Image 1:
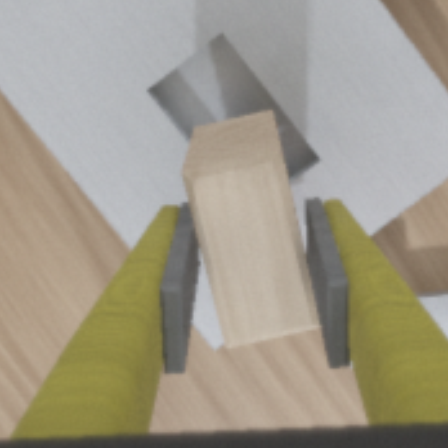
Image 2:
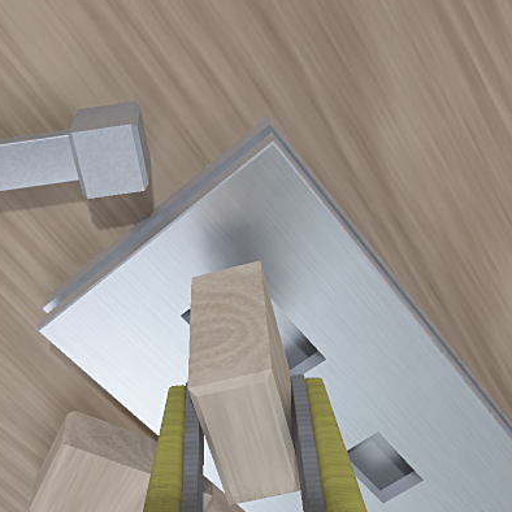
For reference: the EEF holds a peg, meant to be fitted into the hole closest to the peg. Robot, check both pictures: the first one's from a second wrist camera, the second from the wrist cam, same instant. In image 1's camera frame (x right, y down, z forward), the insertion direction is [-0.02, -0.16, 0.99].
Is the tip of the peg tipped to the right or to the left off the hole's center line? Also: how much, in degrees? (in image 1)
Left, 1 deg
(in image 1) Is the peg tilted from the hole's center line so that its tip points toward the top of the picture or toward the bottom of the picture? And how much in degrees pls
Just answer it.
Up, 1 deg
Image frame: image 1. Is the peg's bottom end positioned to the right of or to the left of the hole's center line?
Right
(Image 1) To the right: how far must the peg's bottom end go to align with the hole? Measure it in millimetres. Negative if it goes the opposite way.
-3
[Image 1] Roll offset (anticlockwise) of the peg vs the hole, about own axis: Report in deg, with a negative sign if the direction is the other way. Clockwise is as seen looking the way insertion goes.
-25
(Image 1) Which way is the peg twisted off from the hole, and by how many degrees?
Clockwise, 25°
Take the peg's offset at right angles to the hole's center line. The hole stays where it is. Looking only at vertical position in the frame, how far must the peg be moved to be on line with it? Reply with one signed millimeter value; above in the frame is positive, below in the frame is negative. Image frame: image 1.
+10 mm
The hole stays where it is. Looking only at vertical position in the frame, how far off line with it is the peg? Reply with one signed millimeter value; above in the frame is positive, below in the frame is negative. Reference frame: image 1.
-10 mm
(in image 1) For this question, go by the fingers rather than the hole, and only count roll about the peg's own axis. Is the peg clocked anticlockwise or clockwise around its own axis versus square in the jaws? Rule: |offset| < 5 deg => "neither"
Anticlockwise
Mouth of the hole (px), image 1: (234, 125)
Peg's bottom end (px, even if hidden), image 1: (250, 188)
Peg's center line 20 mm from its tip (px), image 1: (251, 216)
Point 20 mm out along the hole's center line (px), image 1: (231, 141)
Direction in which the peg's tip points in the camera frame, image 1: [-0.03, -0.18, 0.98]
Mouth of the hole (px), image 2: (254, 337)
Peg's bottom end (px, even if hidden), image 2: (242, 322)
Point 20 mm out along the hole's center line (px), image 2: (260, 391)
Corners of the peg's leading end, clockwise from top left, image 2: (199, 278), (255, 264), (282, 363), (229, 375)
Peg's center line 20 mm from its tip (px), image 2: (245, 376)
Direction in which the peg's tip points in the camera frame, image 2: [-0.02, -0.59, 0.80]
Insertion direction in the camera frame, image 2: [-0.04, -0.61, 0.79]
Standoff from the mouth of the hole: 10 mm
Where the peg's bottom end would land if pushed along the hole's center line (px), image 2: (240, 298)
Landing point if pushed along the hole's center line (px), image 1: (251, 178)
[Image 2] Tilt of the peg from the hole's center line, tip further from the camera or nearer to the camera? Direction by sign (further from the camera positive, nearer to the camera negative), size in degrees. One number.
1
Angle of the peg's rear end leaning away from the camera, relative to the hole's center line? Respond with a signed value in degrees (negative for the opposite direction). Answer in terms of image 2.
-1
